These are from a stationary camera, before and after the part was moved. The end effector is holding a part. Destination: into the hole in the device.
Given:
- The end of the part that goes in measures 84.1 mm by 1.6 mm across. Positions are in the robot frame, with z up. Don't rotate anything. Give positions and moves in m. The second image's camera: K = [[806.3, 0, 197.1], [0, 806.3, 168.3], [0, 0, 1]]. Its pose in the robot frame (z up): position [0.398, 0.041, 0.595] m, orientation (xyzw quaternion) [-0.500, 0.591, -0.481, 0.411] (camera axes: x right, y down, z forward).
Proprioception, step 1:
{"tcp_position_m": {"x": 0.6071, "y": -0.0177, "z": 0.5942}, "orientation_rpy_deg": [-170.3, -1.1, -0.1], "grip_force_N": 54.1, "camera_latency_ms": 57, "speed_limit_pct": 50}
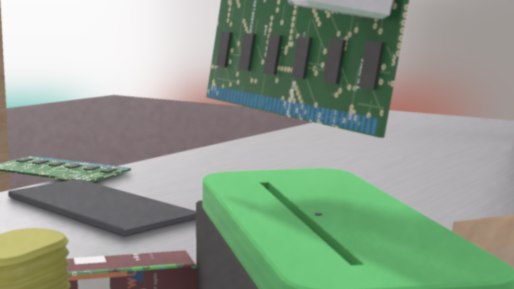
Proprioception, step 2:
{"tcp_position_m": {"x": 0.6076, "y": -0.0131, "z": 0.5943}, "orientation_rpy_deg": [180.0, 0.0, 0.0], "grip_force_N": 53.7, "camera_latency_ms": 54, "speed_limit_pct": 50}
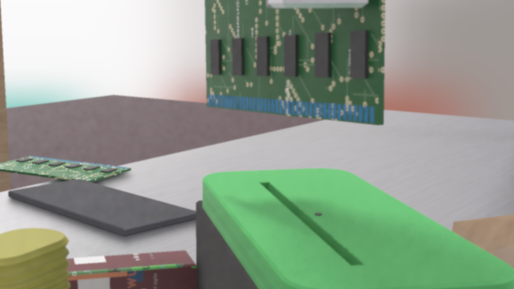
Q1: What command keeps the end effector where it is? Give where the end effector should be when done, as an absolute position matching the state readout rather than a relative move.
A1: {"x": 0.6076, "y": -0.0131, "z": 0.5943}
